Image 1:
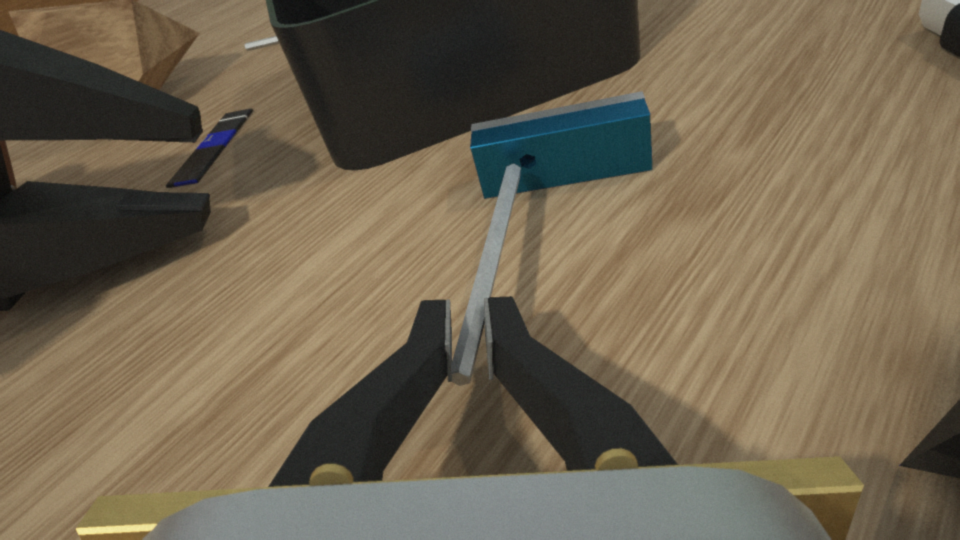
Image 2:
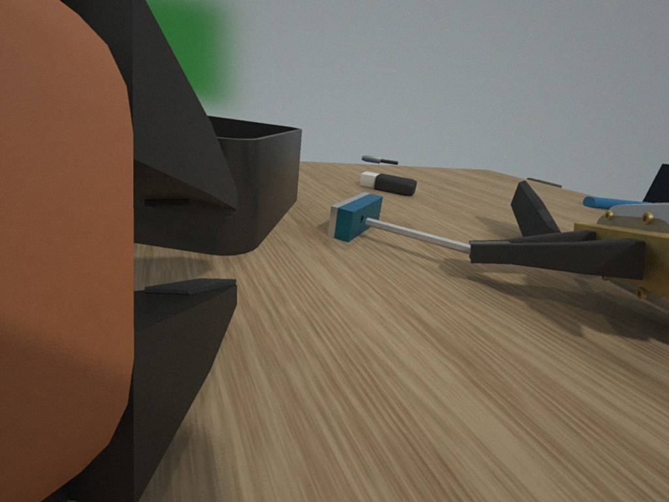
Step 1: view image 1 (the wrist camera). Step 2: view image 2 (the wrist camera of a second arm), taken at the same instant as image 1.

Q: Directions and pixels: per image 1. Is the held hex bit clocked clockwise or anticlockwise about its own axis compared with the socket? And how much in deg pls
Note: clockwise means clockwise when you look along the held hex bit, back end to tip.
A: clockwise, 12 degrees
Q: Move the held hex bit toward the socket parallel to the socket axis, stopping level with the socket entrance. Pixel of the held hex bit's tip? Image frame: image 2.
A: (359, 219)
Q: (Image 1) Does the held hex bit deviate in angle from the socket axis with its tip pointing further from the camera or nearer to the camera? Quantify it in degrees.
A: further, 1 degree
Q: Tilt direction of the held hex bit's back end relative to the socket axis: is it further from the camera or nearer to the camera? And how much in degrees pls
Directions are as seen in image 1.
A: nearer, 1 degree
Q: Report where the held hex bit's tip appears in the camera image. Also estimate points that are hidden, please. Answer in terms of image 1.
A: (513, 170)
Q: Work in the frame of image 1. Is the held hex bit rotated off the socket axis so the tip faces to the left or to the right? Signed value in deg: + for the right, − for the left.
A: 8
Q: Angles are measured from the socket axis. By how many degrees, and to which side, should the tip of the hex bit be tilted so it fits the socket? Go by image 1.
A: 8° to the left
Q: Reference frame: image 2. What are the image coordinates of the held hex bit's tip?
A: (366, 221)
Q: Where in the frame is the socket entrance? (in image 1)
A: (527, 161)
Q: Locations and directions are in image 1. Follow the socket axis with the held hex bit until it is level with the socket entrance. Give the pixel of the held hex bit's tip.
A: (513, 161)
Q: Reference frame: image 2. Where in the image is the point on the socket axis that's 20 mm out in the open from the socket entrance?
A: (390, 227)
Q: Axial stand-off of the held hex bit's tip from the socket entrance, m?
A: 0.005 m
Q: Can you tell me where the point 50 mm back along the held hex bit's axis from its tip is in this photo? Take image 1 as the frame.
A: (486, 275)
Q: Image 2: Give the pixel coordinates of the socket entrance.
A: (361, 219)
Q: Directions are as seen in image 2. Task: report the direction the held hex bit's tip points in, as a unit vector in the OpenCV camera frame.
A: [-0.82, -0.29, 0.50]
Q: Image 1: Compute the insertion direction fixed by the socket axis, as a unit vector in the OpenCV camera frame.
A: [0.04, -0.66, 0.75]
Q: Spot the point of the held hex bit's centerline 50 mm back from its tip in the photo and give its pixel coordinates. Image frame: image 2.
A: (444, 242)
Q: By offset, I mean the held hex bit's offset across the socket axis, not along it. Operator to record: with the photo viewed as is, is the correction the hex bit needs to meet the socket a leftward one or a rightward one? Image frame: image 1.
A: Rightward
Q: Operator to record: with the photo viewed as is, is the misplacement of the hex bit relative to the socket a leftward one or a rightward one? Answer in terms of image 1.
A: Leftward
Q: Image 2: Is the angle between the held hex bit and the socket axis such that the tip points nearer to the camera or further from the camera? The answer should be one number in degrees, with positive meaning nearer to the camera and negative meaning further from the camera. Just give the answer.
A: -8
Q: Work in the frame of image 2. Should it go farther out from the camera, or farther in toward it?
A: Farther out from the camera, 4 mm.
